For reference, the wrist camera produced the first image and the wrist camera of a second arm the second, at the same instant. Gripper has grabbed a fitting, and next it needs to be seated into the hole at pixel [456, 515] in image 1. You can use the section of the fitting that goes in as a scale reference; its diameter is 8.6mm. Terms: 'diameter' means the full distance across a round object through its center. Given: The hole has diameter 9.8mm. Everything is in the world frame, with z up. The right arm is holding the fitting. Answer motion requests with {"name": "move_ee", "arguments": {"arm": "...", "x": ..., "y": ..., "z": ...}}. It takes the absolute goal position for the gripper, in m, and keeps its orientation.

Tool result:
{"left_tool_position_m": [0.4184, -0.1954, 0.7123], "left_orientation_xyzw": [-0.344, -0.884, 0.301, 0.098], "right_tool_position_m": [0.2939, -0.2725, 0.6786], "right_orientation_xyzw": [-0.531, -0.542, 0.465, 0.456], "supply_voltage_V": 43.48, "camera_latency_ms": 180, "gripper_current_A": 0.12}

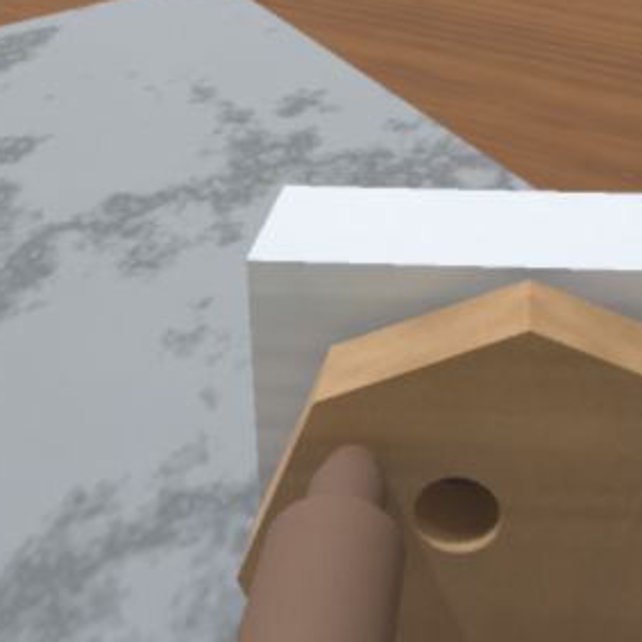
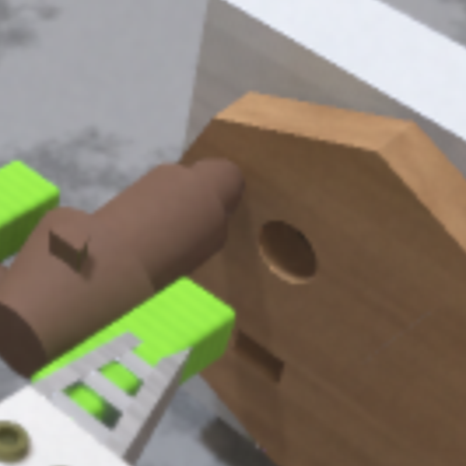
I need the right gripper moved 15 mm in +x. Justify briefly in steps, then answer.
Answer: Now at [0.2939, -0.2725, 0.6786]
Move by [0.0150, 0.0000, 0.0000]
x: 0.2939 + 0.0150 = 0.3089
y: -0.2725 + 0.0000 = -0.2725
z: 0.6786 + 0.0000 = 0.6786
Answer: {"name": "move_ee", "arguments": {"arm": "right", "x": 0.3089, "y": -0.2725, "z": 0.6786}}

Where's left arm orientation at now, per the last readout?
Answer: [-0.344, -0.884, 0.301, 0.098]
